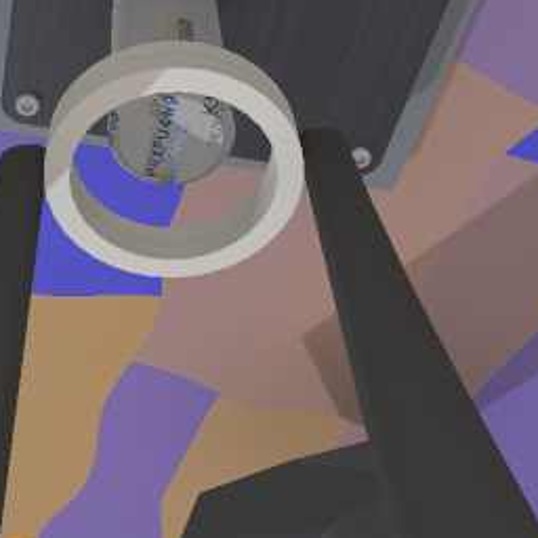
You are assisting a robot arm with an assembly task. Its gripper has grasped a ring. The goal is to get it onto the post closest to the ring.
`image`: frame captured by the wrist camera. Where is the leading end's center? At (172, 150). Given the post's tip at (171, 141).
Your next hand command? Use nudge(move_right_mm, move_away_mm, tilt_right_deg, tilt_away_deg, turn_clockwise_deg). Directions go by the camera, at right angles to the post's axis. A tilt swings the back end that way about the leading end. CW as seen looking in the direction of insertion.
nudge(0.0, 1.2, 0, 0, 0)
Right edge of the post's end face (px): (222, 138)
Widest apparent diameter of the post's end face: 102 px
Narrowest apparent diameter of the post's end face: 85 px
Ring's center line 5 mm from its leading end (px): (173, 170)
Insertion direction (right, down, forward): [-0.01, -0.61, 0.79]
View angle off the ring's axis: 35°
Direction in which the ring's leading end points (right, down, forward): [-0.01, -0.61, 0.79]
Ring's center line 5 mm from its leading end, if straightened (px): (173, 170)
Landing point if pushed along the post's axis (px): (171, 134)
